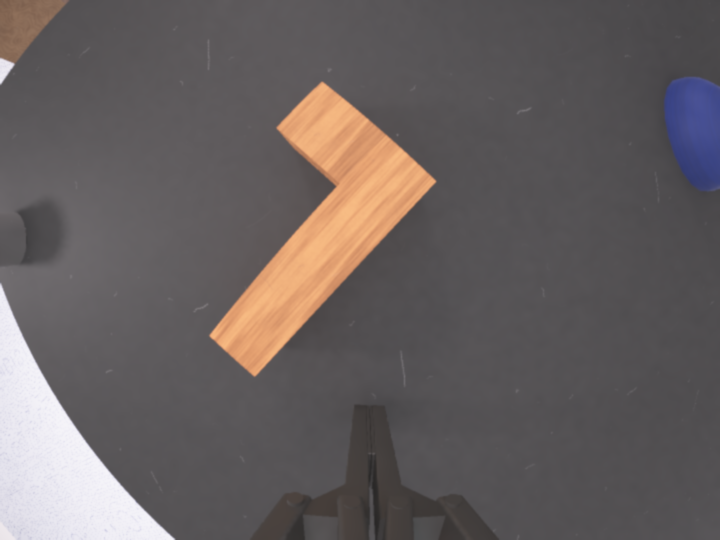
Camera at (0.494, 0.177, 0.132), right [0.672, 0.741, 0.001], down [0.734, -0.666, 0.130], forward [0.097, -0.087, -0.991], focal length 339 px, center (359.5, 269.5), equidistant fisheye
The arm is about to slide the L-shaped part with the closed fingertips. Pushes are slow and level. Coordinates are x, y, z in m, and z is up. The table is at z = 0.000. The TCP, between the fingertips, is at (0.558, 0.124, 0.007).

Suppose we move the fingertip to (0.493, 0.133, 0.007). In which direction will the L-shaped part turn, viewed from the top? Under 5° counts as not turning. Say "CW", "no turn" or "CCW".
CW

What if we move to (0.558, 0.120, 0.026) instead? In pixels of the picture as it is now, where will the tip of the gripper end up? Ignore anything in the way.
(361, 454)

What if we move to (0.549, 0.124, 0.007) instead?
(355, 410)

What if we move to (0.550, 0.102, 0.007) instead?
(319, 437)

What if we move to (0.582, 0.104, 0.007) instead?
(370, 474)
